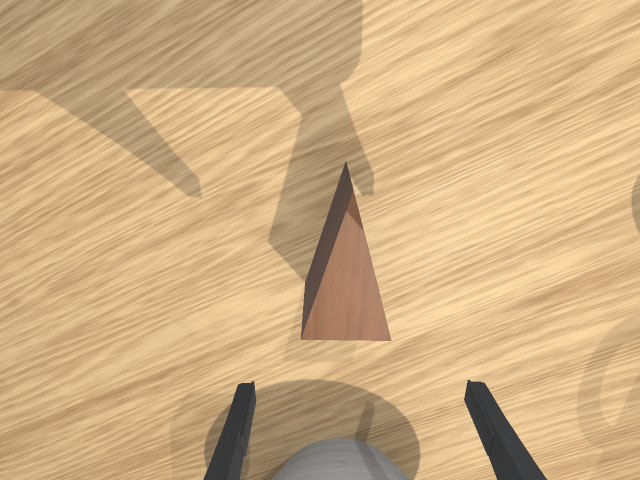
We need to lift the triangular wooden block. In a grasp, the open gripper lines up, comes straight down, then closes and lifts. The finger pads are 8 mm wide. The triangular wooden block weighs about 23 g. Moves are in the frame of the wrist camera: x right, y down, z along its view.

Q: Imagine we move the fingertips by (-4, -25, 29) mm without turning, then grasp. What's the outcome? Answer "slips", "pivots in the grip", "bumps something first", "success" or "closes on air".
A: success
